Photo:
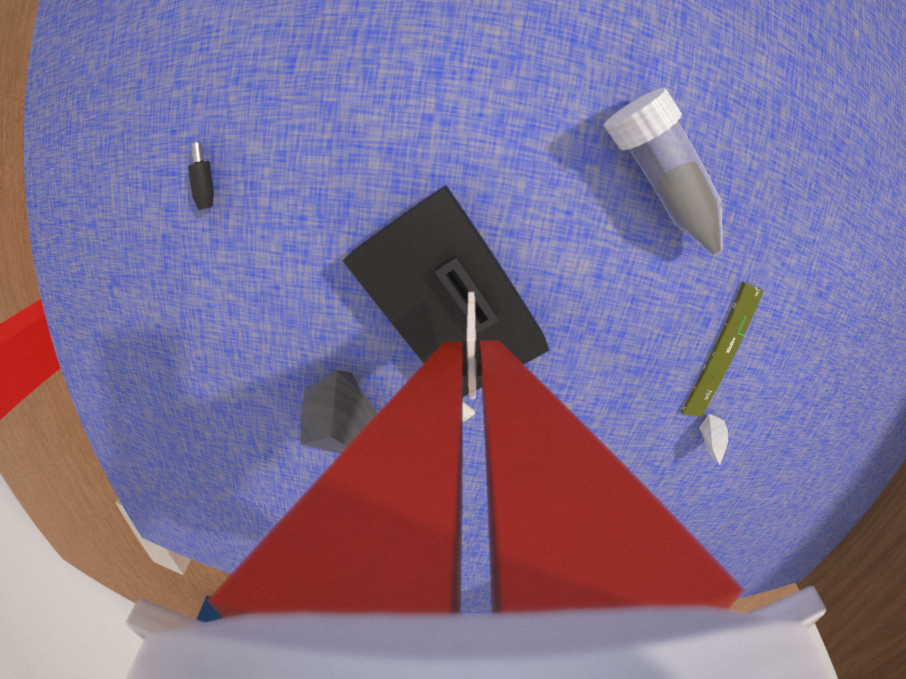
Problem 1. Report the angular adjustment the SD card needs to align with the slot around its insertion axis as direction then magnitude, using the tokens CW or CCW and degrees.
CCW 31.3
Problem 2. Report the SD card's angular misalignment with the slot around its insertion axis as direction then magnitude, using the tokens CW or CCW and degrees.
CW 31.3
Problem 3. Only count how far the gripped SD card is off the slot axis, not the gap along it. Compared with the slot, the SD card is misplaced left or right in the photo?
Right
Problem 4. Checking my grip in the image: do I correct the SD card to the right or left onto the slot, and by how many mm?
Left, 1.9 mm
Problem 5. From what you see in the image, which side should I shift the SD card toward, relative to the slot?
The left
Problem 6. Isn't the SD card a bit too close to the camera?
No
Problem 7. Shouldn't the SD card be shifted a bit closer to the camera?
Yes
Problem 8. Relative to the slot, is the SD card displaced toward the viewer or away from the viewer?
Away from the viewer
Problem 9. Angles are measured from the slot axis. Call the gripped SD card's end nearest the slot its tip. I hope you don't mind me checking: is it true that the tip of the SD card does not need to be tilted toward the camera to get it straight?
Yes
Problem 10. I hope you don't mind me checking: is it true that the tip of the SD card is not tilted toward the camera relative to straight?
No
